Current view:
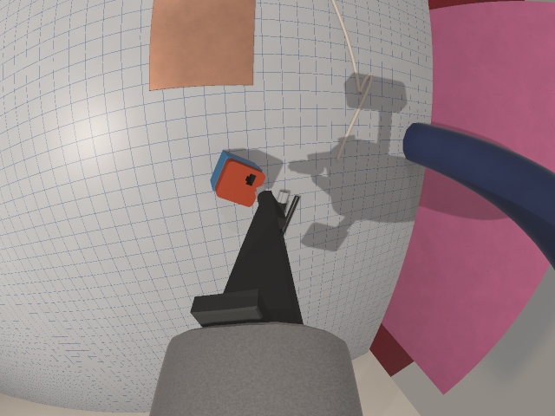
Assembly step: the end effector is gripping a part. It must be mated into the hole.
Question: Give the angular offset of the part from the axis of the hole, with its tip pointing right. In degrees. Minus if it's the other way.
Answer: 1.7
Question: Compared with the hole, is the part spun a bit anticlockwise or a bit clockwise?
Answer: anticlockwise
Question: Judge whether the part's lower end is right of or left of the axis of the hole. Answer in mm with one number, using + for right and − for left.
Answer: 1
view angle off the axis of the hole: 21.8°
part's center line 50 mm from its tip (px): [278, 221]
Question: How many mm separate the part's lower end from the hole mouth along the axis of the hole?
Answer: Hard to tell from this far: probably 29 to 55 mm. A closer look would settle it.
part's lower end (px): [261, 192]
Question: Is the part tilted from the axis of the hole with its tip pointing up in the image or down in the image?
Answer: up
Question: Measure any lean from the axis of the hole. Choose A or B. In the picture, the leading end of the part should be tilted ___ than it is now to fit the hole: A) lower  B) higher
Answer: A
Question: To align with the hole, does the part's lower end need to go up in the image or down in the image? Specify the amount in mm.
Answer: up, 1 mm
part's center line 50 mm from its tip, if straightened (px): [280, 215]
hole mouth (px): [251, 179]
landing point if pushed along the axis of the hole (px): [251, 180]
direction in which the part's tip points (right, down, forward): [-0.31, -0.47, 0.83]
